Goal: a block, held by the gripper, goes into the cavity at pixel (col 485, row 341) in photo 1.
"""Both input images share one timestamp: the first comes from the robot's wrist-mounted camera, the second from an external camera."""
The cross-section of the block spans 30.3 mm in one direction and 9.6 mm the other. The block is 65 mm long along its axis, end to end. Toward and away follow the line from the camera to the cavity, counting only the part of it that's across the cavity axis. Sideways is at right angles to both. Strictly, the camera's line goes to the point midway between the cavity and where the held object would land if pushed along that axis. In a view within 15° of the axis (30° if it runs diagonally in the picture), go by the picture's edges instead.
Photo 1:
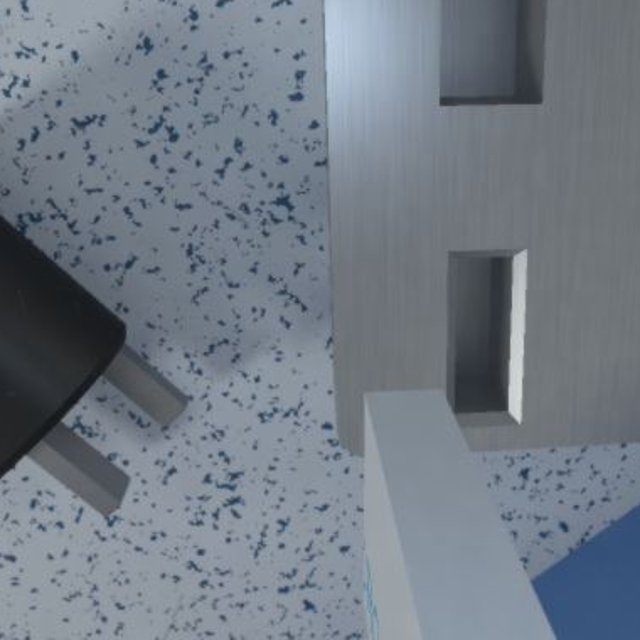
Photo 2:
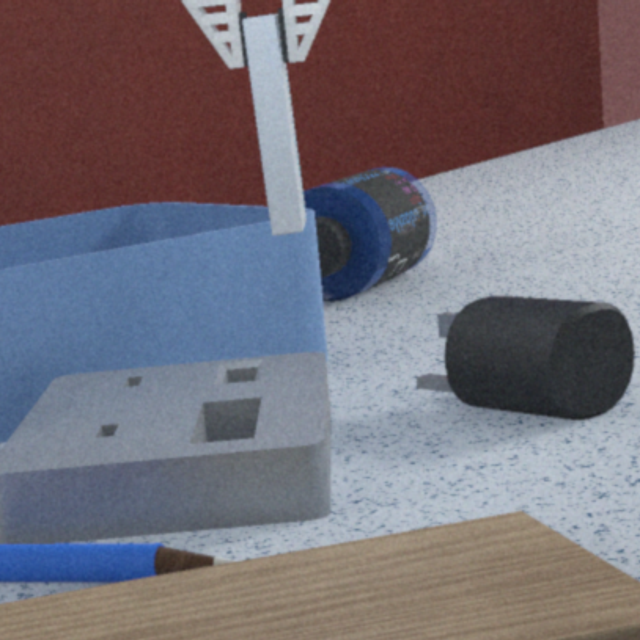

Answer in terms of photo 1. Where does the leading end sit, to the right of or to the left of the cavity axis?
Left
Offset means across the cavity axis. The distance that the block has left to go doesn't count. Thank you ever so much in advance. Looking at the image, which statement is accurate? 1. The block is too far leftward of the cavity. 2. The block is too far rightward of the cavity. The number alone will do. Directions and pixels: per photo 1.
1
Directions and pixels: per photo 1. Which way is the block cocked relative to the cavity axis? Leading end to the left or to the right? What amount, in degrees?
1.9° left
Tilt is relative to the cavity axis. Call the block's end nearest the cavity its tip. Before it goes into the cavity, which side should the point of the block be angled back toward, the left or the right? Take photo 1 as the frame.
It should be angled back toward the right.
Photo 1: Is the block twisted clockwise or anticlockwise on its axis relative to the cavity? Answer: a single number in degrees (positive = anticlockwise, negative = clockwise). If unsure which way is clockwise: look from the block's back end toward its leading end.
-1.2
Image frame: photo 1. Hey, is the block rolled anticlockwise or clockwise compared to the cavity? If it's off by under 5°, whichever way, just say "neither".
neither
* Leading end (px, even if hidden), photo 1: [400, 497]
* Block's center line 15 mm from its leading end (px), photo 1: [421, 576]
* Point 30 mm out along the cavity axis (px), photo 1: [530, 419]
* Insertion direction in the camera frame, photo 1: [-0.09, -0.25, 0.96]
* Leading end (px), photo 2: [289, 228]
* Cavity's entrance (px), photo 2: [239, 371]
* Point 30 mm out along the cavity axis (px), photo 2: [229, 279]
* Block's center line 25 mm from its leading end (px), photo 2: [279, 148]
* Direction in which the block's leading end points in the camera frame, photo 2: [0.13, 0.94, 0.30]
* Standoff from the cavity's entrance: 44.2 mm
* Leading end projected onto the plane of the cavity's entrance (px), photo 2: [303, 364]
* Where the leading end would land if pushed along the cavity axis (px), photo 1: [373, 357]
